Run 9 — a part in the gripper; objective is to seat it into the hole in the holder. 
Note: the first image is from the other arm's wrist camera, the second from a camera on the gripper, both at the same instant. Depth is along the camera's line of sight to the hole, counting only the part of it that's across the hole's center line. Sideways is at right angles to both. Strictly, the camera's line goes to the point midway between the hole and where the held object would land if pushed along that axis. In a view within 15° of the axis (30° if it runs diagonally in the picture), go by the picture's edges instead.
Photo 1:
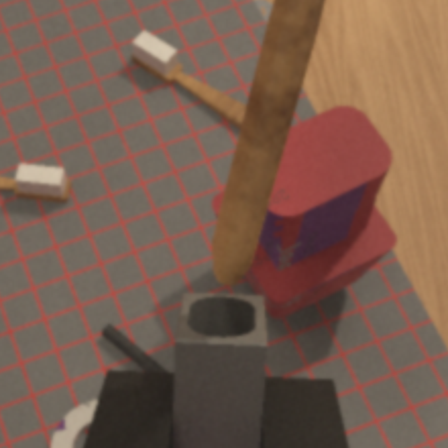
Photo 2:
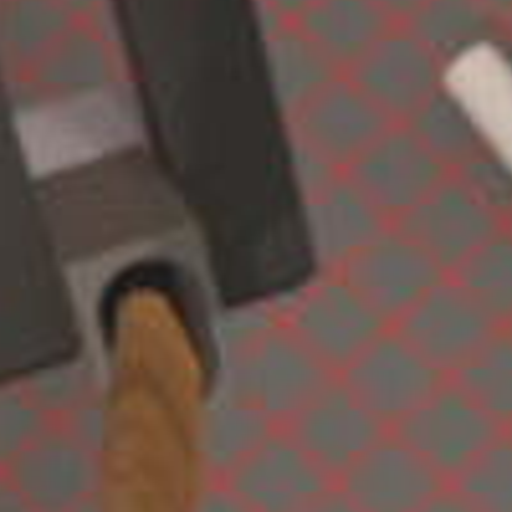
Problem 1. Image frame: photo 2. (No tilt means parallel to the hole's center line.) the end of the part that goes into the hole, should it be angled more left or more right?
left
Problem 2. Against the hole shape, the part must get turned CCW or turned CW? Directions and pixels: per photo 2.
CW
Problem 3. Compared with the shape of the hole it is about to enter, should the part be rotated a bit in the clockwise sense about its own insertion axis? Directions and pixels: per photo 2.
Yes
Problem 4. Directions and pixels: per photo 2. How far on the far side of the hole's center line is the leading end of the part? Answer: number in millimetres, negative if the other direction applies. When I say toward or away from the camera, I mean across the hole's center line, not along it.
-4.0
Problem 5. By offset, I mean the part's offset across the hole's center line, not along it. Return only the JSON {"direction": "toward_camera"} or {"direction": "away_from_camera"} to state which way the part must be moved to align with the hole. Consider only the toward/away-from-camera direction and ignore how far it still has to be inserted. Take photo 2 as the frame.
{"direction": "away_from_camera"}
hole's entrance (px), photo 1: [222, 315]
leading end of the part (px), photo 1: [224, 277]
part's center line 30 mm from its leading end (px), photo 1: [278, 78]
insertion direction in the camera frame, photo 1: [-0.01, 0.87, 0.49]
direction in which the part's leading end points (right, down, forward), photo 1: [-0.21, 0.84, 0.49]
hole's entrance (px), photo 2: [158, 339]
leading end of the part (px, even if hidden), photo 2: [161, 329]
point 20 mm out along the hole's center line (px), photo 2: [194, 406]
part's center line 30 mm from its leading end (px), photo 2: [150, 457]
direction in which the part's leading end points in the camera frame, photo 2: [0.06, -0.49, 0.87]
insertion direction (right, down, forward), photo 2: [-0.14, -0.44, 0.88]
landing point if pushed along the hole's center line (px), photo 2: [147, 304]
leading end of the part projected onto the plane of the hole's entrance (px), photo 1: [222, 325]
